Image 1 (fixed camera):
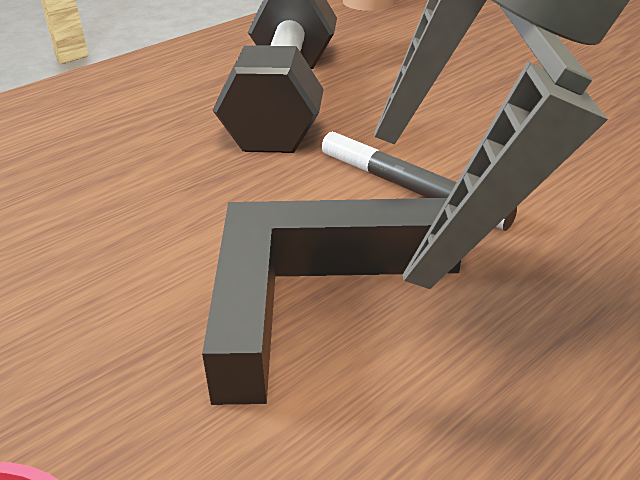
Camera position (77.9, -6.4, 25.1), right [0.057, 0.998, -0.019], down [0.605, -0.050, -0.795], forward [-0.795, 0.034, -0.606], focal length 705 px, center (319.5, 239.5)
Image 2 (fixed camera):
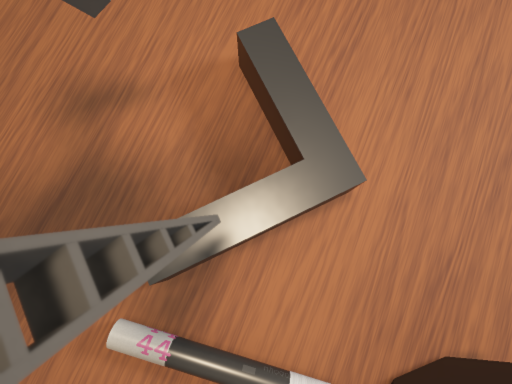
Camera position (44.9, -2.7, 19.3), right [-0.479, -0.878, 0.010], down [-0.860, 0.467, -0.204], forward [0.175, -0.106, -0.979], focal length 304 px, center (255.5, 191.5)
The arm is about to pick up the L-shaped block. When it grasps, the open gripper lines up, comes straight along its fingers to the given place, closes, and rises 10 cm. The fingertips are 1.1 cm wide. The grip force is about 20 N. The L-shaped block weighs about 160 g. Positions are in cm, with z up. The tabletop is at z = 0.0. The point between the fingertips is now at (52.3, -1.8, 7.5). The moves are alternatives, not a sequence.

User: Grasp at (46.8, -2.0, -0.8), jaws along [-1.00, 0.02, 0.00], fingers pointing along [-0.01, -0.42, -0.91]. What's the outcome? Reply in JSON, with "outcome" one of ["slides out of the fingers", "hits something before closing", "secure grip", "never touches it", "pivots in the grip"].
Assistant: {"outcome": "hits something before closing"}

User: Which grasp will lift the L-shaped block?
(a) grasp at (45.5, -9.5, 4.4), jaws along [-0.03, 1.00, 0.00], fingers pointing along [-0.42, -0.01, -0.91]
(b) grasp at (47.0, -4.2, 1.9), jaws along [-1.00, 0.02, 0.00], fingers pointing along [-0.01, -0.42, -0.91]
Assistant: (b)

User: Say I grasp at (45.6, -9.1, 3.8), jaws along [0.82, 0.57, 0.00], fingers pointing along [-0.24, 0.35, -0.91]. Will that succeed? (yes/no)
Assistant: no

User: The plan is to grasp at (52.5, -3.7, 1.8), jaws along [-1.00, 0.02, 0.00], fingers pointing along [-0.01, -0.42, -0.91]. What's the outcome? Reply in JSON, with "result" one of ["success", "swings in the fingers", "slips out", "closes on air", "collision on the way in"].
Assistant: {"result": "collision on the way in"}

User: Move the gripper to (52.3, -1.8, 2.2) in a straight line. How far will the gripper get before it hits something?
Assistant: About 4.0 cm

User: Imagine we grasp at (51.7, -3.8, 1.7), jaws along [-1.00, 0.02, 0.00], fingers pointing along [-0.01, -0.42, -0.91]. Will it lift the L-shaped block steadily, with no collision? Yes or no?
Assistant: No
